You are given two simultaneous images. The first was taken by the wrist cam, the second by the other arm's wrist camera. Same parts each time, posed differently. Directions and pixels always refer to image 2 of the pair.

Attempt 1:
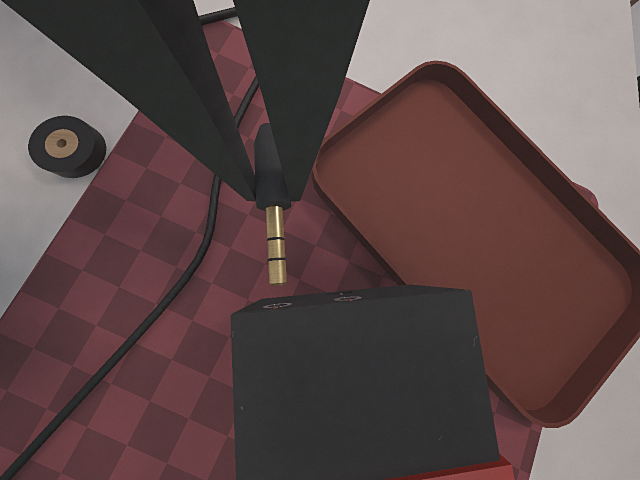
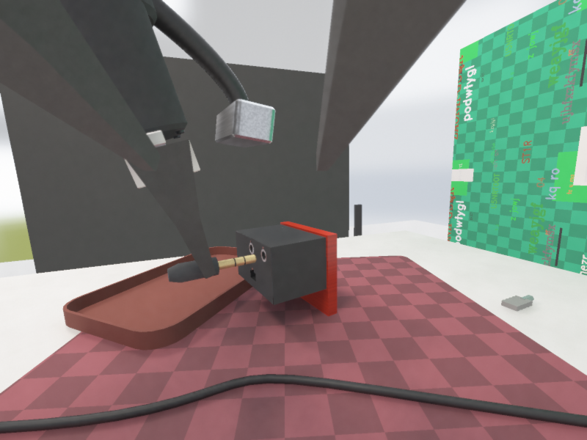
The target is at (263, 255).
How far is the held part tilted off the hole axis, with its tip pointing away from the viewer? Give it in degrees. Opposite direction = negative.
0

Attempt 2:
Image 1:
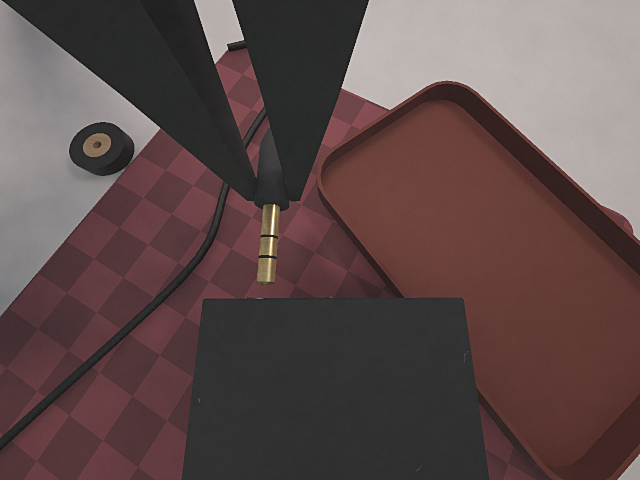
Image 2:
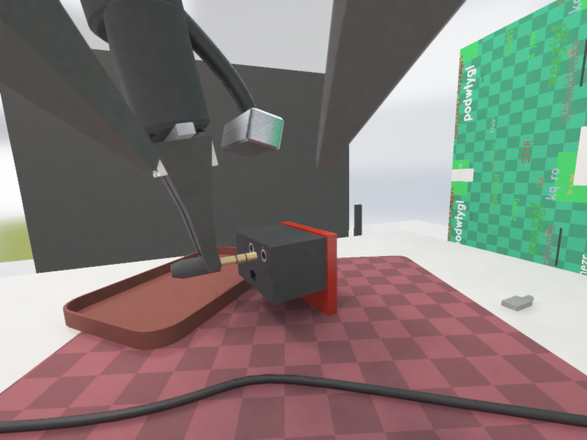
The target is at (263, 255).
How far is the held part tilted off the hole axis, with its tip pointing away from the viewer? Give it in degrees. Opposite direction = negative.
-1

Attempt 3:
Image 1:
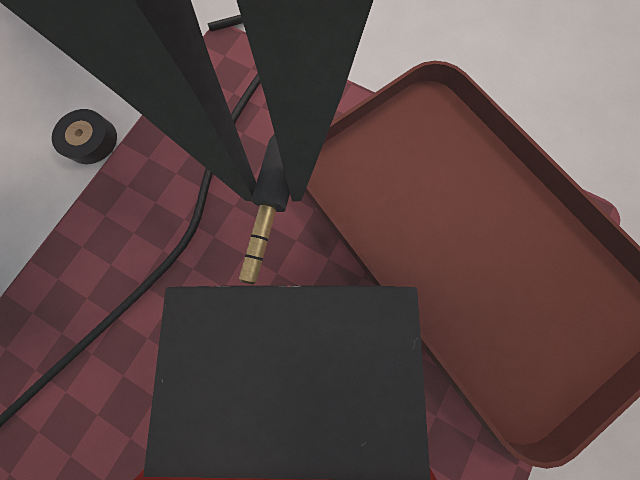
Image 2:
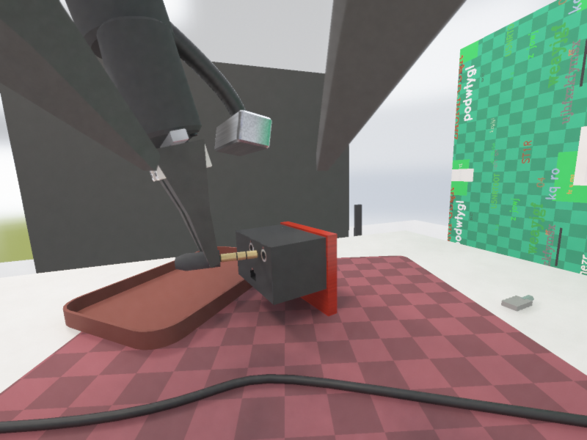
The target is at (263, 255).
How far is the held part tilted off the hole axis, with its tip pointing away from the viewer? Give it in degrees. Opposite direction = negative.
-12

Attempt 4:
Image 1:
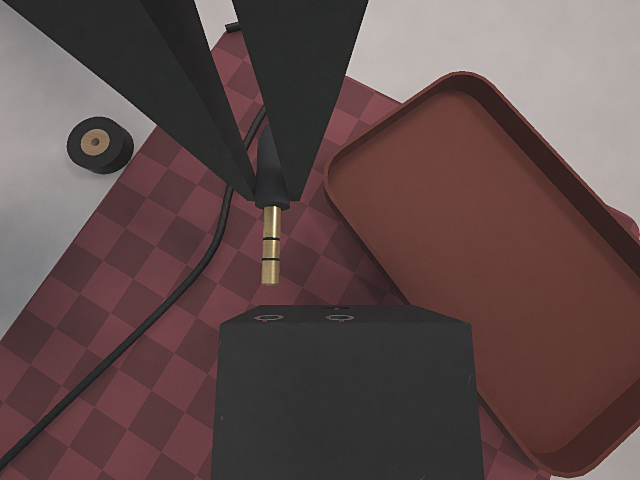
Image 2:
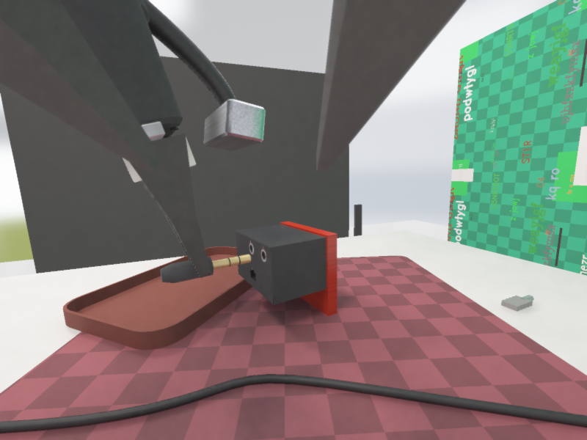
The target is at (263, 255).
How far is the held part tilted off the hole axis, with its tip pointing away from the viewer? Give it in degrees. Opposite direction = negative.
0

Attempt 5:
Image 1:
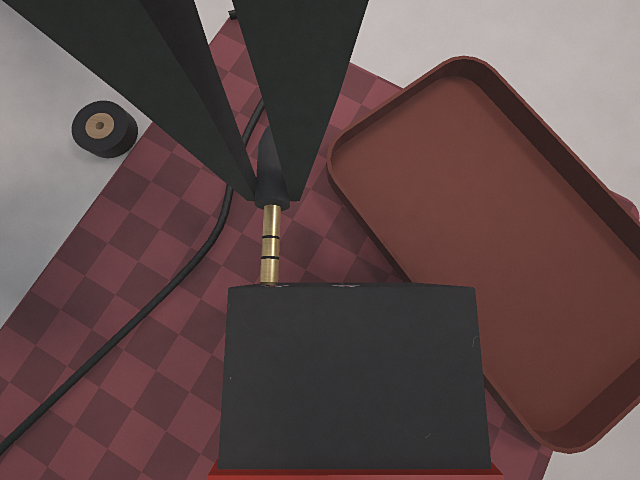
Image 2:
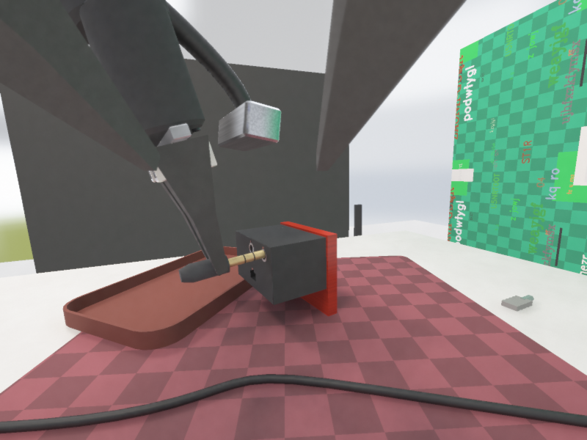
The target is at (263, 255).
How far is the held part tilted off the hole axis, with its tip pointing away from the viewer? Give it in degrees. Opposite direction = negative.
-1
